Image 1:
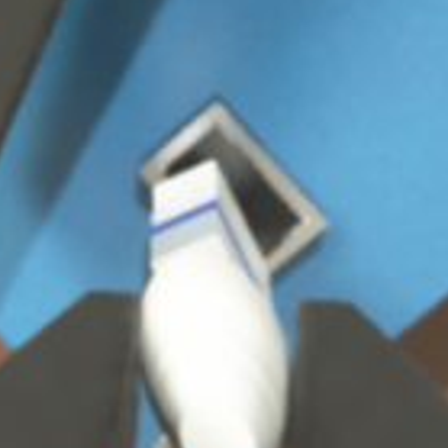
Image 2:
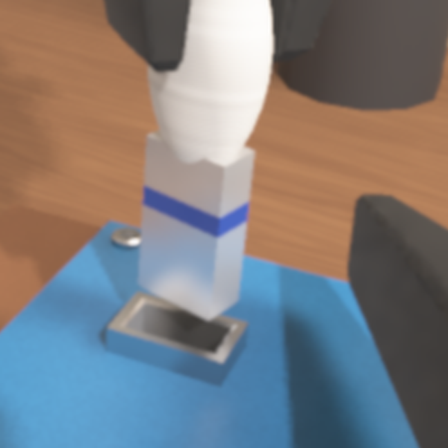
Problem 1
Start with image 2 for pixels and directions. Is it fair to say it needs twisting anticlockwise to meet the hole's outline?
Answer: Yes
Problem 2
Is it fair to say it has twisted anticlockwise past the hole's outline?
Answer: No
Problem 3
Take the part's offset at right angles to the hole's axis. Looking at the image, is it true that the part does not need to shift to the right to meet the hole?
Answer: Yes
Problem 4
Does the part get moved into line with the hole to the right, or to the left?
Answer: left
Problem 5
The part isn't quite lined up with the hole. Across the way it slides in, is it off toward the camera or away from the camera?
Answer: away
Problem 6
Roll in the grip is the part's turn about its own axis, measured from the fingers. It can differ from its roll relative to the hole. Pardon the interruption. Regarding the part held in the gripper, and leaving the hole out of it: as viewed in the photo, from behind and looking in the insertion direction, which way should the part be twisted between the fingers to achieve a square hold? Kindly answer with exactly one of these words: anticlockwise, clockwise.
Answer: clockwise
